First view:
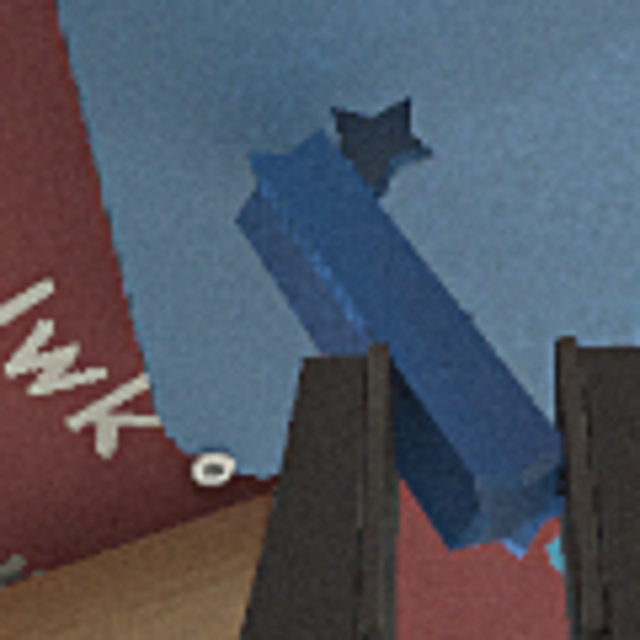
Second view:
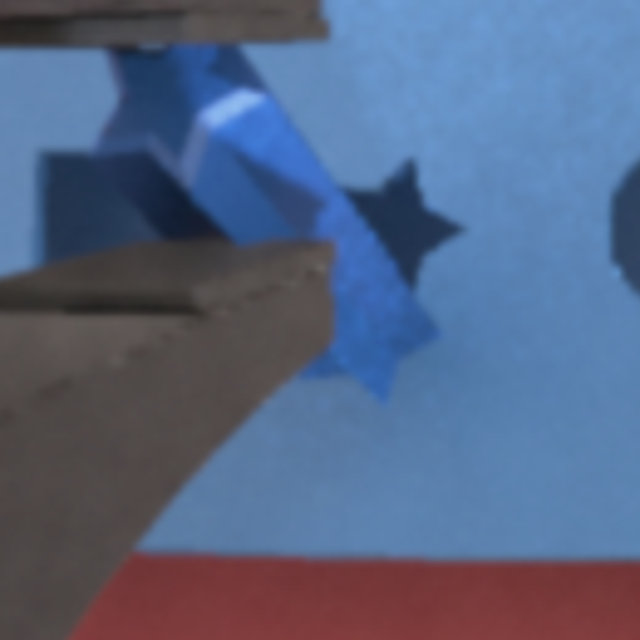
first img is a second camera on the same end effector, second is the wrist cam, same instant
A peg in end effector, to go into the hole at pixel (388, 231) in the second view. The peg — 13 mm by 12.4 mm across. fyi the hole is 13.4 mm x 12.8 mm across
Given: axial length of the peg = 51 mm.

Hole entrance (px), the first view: (375, 148)
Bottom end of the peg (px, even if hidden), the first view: (287, 180)
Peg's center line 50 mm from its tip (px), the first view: (517, 501)
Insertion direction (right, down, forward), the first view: [-0.17, -0.68, 0.71]
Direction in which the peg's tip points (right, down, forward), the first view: [-0.41, -0.61, 0.67]
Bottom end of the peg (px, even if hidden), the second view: (369, 339)
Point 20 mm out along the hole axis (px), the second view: (325, 203)
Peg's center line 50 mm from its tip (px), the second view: (174, 101)
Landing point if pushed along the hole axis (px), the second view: (381, 341)
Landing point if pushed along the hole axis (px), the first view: (282, 158)
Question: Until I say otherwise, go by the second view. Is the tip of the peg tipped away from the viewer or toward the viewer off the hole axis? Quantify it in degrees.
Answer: Toward, 5°
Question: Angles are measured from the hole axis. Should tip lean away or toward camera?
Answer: away
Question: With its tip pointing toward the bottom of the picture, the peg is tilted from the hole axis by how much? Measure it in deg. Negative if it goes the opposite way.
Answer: 14
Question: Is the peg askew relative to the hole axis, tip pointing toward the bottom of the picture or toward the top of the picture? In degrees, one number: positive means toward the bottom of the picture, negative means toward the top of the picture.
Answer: 14
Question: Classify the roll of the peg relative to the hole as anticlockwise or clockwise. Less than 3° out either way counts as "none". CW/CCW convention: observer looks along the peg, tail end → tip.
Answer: none
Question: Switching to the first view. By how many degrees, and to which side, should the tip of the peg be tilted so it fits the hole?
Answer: 14° to the right
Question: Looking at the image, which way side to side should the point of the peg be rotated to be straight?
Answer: Right
